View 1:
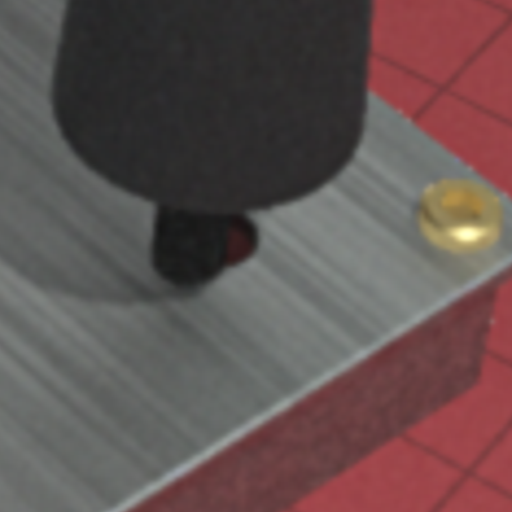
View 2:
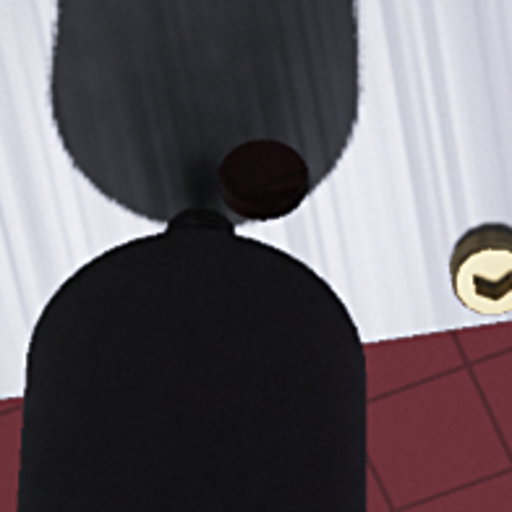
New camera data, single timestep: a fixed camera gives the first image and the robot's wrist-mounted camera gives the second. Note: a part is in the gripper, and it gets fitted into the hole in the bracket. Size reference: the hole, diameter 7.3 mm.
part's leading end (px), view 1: (187, 262)
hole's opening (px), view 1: (213, 235)
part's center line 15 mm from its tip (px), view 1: (204, 124)
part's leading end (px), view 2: (200, 238)
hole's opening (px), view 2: (263, 180)
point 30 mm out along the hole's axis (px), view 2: (270, 431)
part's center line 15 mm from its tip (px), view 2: (196, 357)
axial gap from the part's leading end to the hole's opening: 2.6 mm
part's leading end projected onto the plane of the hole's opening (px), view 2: (200, 220)
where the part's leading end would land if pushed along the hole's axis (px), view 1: (184, 285)

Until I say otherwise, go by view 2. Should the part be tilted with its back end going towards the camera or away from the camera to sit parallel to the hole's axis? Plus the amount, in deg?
0°

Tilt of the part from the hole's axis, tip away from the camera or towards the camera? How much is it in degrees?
0°

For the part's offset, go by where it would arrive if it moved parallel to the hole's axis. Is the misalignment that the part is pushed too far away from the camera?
Yes

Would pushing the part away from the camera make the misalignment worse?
Yes

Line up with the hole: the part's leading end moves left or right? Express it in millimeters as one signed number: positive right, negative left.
+4.9

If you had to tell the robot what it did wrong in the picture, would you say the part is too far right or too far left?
I'd say it's too far left.
